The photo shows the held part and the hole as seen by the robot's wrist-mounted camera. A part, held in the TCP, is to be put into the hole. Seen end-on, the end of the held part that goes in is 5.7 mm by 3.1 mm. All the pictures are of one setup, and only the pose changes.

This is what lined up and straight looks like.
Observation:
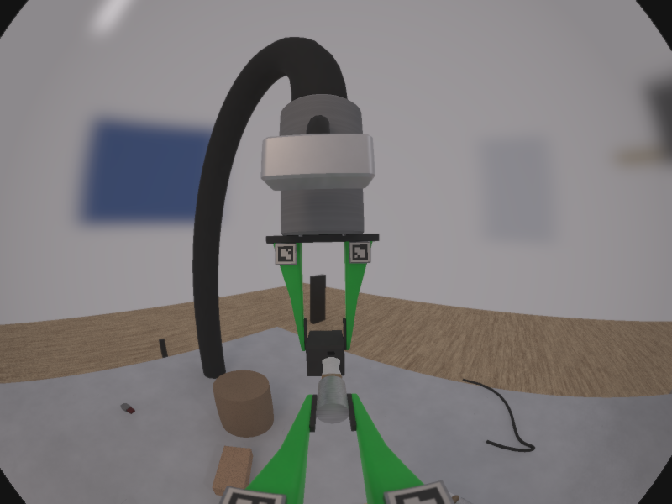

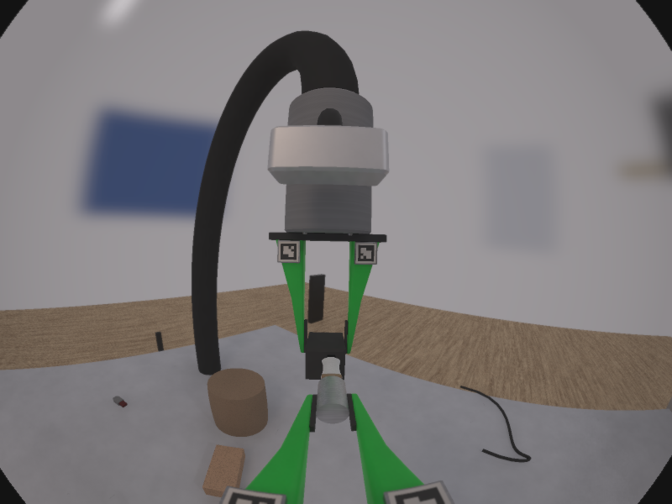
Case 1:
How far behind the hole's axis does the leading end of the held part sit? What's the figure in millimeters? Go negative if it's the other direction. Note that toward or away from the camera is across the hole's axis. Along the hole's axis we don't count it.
0.0

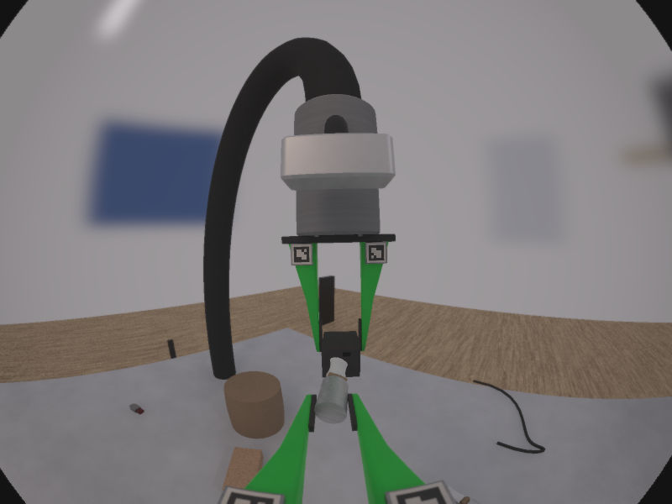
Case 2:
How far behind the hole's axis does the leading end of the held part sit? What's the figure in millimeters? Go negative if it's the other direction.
0.1

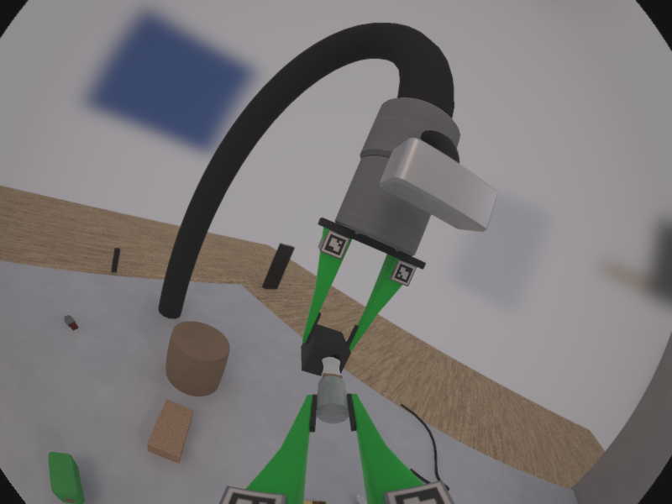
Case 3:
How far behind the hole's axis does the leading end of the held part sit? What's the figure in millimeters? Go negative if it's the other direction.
-2.5

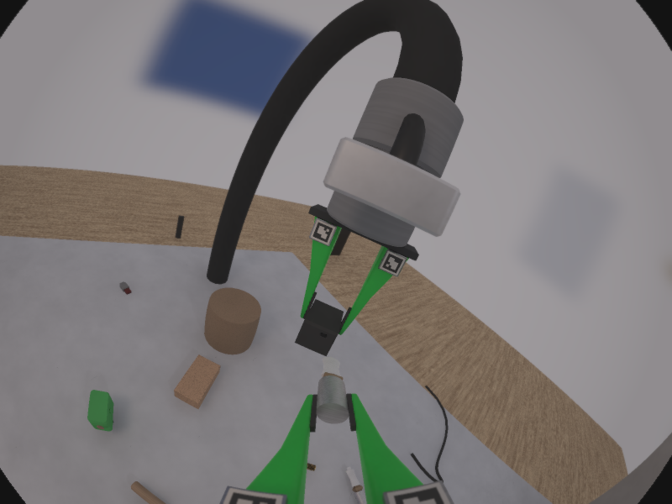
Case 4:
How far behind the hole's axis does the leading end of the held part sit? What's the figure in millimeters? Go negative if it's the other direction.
1.2

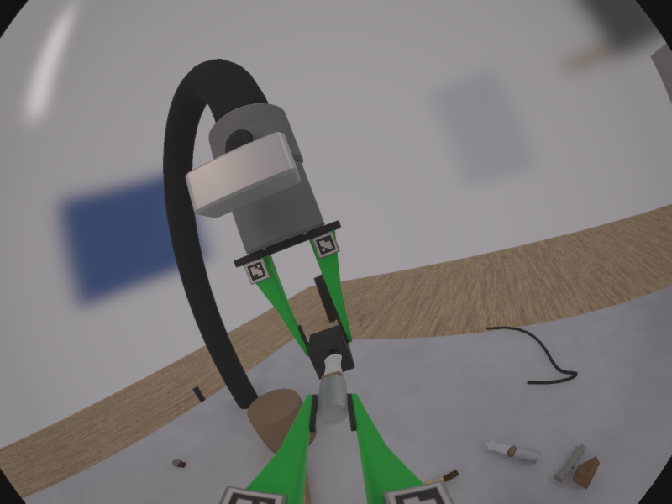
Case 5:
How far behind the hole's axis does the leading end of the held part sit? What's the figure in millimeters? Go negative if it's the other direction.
0.2
